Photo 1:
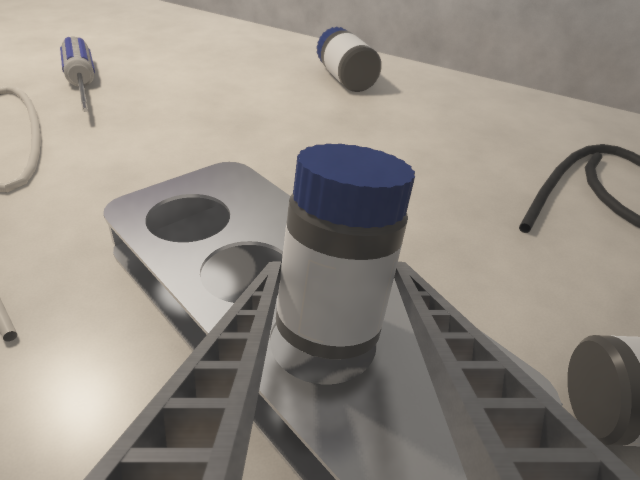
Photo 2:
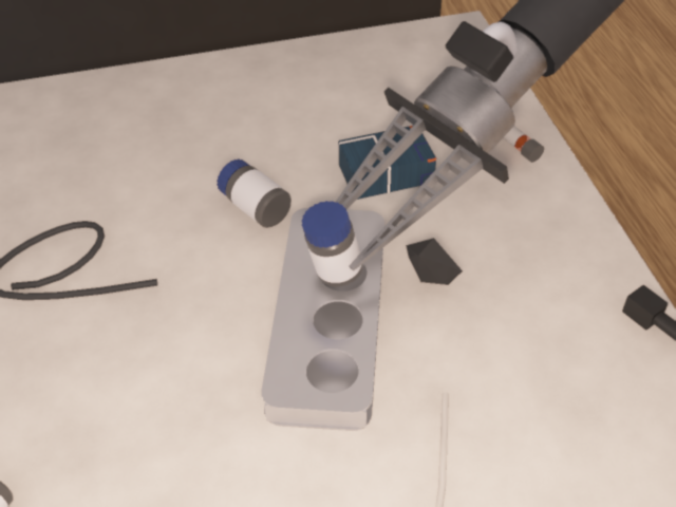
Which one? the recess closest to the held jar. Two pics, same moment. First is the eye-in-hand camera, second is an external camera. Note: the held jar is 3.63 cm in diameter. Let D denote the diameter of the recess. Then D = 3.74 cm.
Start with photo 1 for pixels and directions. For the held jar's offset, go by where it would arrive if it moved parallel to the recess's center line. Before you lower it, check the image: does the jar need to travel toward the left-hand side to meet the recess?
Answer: Yes
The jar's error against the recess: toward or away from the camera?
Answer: Away
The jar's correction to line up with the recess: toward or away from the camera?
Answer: Toward
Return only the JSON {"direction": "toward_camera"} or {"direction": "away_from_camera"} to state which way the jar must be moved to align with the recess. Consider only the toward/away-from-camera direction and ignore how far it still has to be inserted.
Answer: {"direction": "toward_camera"}
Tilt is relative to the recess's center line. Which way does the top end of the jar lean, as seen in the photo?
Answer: Right
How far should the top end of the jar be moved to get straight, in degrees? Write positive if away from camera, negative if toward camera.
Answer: -10°
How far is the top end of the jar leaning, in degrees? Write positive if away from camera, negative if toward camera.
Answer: +10°
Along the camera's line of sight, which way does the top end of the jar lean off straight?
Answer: Away from the camera
